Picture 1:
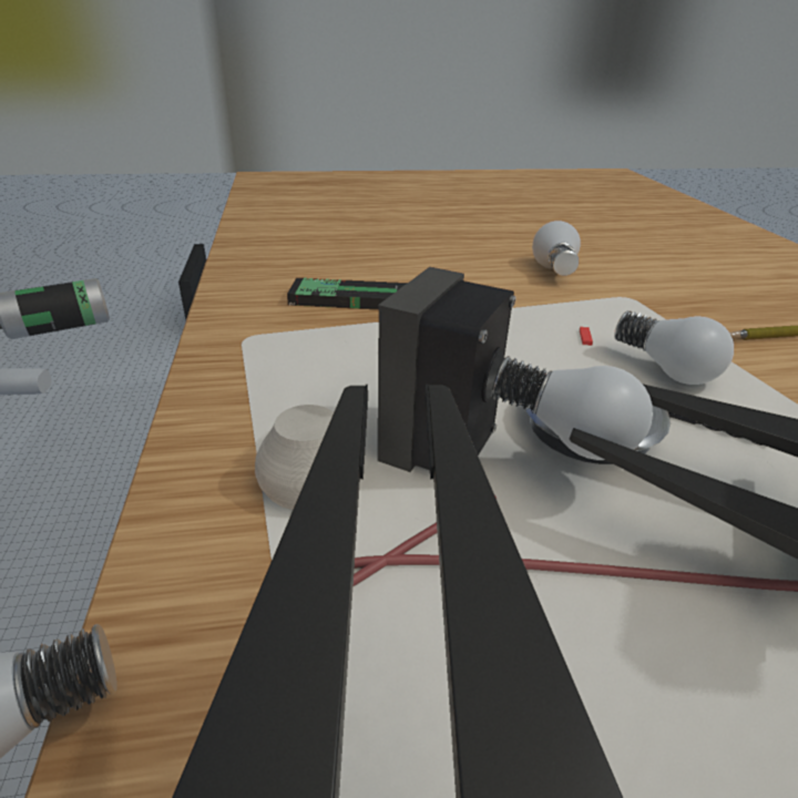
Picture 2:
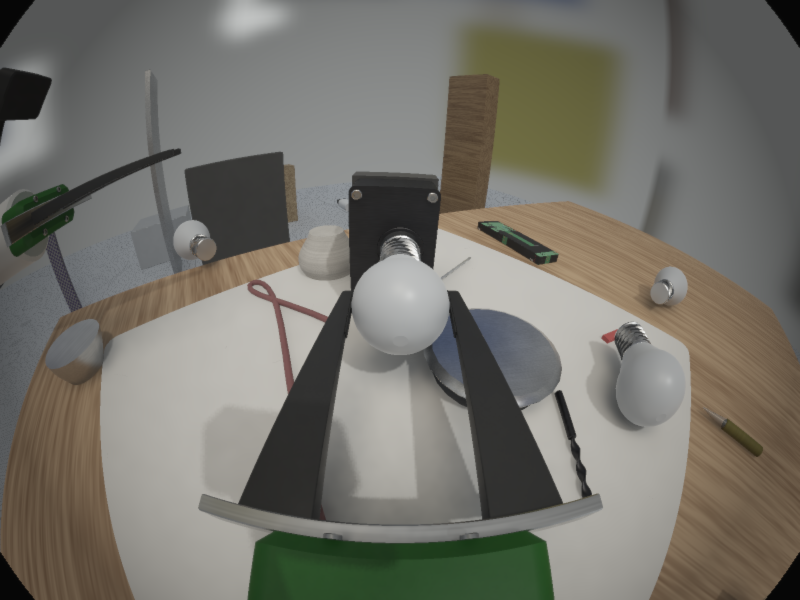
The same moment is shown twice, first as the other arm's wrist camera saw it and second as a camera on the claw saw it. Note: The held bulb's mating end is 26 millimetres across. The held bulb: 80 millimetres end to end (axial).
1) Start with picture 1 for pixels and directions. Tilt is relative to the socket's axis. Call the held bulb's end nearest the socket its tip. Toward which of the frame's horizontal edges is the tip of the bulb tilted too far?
Toward the top edge
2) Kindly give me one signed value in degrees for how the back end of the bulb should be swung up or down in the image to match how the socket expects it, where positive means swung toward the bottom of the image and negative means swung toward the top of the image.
-4.9°
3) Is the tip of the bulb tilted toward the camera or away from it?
toward
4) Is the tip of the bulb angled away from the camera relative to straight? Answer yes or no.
no
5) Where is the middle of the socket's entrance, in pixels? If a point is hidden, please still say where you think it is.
x=494, y=375
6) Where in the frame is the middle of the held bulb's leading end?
x=499, y=376
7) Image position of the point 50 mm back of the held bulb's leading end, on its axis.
x=589, y=408
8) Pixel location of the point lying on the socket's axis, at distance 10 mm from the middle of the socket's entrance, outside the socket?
x=511, y=379
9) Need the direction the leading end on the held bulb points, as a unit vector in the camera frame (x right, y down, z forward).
[-0.89, -0.35, 0.31]
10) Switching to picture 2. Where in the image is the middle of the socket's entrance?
x=400, y=250
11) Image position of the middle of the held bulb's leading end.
x=400, y=251
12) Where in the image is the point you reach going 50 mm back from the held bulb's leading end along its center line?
x=400, y=298
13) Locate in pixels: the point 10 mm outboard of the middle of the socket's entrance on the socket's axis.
x=400, y=256
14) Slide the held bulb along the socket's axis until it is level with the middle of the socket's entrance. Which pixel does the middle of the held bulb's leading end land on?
x=400, y=250
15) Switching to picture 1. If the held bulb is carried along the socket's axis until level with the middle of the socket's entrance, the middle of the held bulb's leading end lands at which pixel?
x=494, y=375
